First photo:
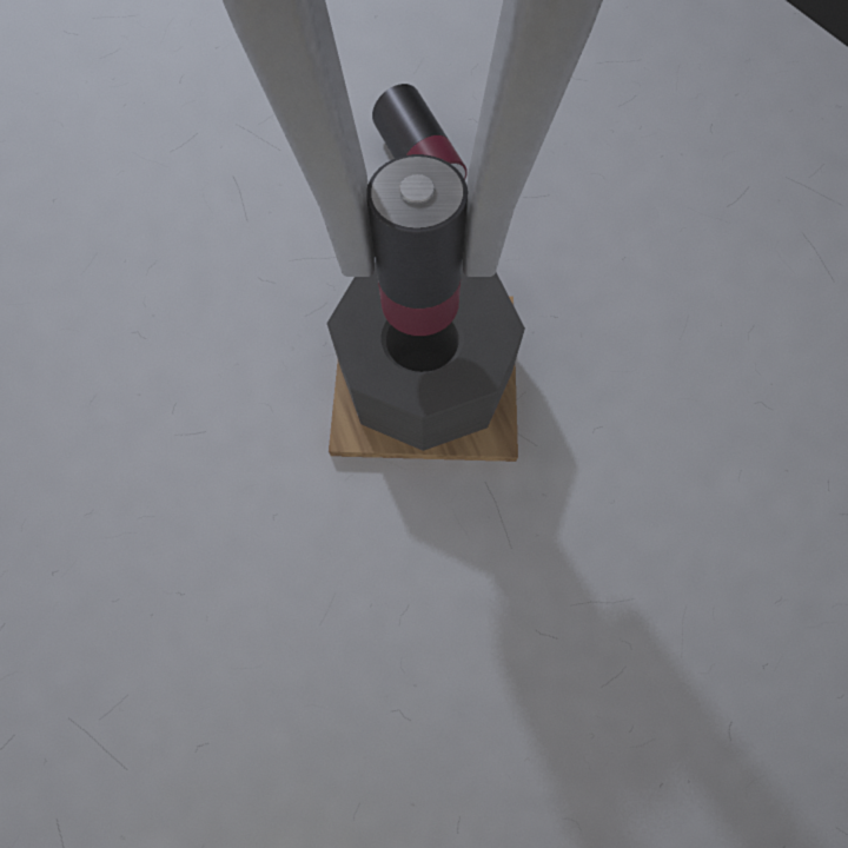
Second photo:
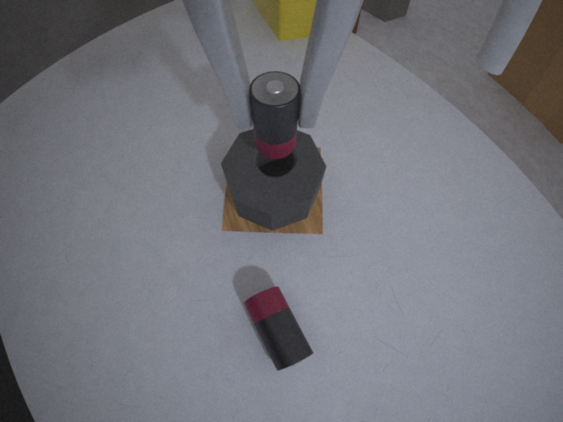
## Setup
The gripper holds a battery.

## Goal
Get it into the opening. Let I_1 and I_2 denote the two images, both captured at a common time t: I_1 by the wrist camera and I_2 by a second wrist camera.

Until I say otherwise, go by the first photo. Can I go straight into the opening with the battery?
Yes. It's lined up and straight, so guide it straight in.
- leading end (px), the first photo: (420, 302)
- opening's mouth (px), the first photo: (422, 337)
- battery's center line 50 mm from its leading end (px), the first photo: (417, 191)
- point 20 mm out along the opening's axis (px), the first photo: (421, 306)
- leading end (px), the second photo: (275, 141)
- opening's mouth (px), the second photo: (275, 158)
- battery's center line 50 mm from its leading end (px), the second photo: (274, 87)
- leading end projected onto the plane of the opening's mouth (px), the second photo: (275, 159)
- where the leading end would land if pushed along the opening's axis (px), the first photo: (421, 336)
